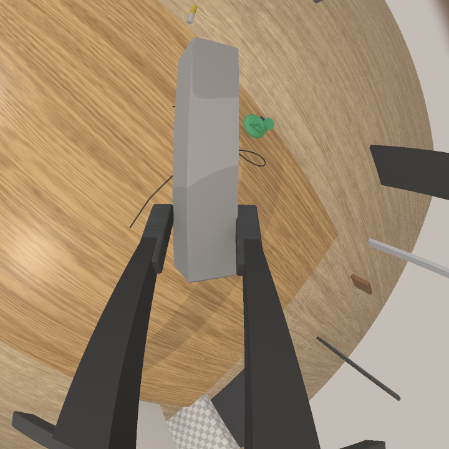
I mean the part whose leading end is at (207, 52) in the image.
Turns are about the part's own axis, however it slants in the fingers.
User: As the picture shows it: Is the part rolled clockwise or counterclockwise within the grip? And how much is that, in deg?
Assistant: Clockwise, 27 deg
